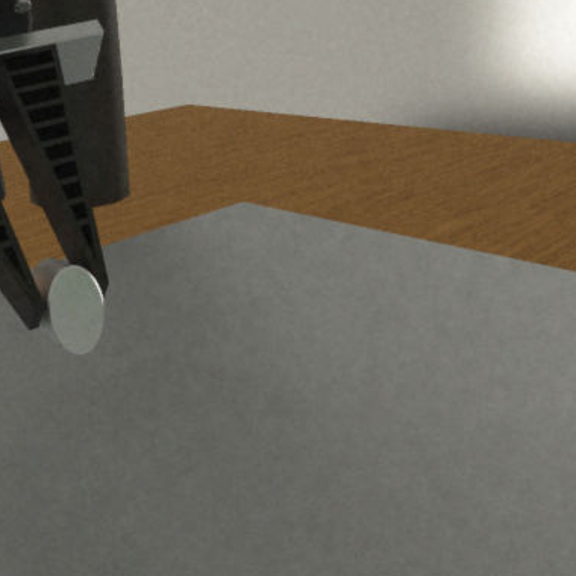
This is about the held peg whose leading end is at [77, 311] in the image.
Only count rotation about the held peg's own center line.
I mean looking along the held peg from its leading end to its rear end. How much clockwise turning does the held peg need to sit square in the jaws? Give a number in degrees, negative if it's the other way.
-8
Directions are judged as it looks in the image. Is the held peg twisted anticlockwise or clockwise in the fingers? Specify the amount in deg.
8° clockwise
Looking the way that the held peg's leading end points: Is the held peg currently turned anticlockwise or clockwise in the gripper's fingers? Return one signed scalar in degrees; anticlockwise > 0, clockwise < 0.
8
